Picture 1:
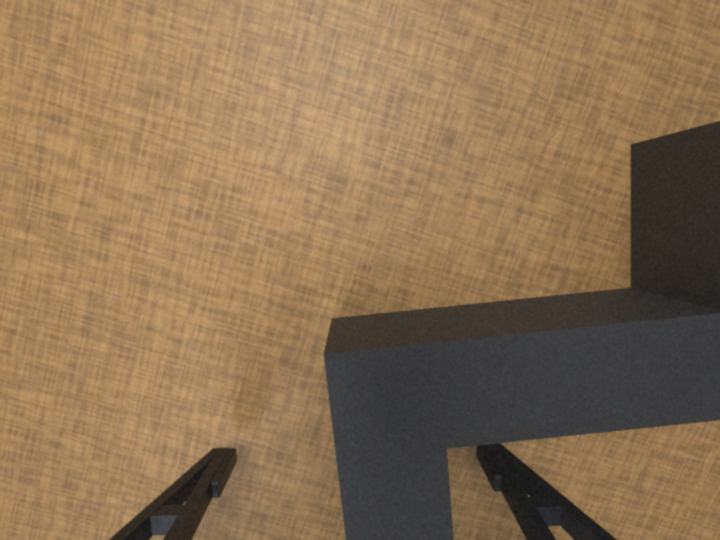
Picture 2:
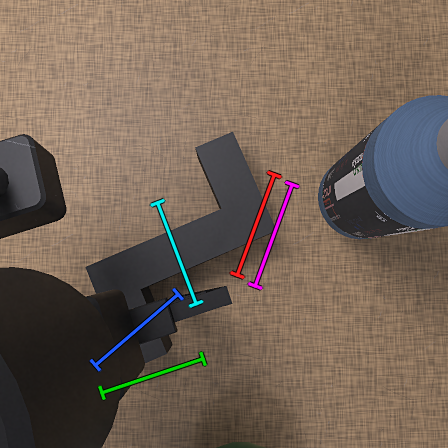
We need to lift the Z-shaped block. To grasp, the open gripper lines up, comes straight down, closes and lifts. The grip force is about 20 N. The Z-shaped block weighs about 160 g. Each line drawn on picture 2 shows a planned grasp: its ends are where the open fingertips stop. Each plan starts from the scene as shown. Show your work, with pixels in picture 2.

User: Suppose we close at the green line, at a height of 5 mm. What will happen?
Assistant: Open fingertips: (101, 392) and (203, 358)
Way in: clear.
Between the pads: nothing. They close 10 mm to the side of it.
Answer: The fingers miss it, and close on air.

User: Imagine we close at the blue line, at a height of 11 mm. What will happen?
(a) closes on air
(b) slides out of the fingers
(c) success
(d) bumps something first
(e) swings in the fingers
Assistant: Open fingertips: (95, 365) and (178, 294)
Way in: clear.
The fingers overlap it by 20 mm from their tips.
Width at the pads: 29 mm
Once gripped, the pads press on it about 15° from head-on.
Weight: about 160 g
Center of mass: (183, 249), 61 mm horizontally from the middle of where it's gripped
The pads can hold that.
Answer: c

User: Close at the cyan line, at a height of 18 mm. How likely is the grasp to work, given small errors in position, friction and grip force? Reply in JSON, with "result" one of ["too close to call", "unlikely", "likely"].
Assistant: Open fingertips: (157, 202) and (196, 303)
Way in: clear.
The fingers overlap it by 13 mm from their tips.
Width at the pads: 26 mm
Once gripped, the pads press on it head-on.
Weight: about 160 g
Center of mass: (183, 249), 5 mm horizontally from the middle of where it's gripped
The pads can hold that.
Answer: {"result": "likely"}
